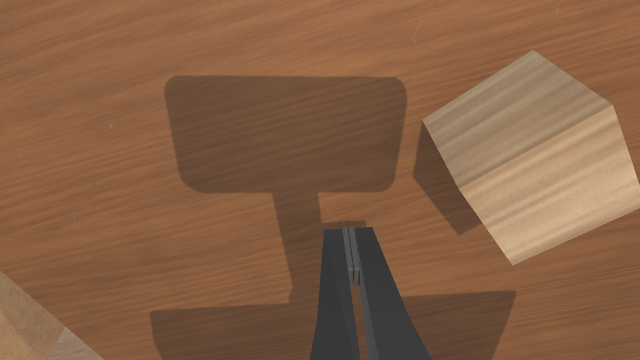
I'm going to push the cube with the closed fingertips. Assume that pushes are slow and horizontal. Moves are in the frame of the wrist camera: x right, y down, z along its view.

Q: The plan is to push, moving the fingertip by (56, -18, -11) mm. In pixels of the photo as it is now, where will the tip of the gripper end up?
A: (521, 183)

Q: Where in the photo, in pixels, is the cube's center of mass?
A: (522, 158)

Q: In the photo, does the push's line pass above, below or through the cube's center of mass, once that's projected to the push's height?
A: Below it

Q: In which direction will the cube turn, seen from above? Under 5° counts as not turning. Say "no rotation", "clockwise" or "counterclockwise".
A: counterclockwise
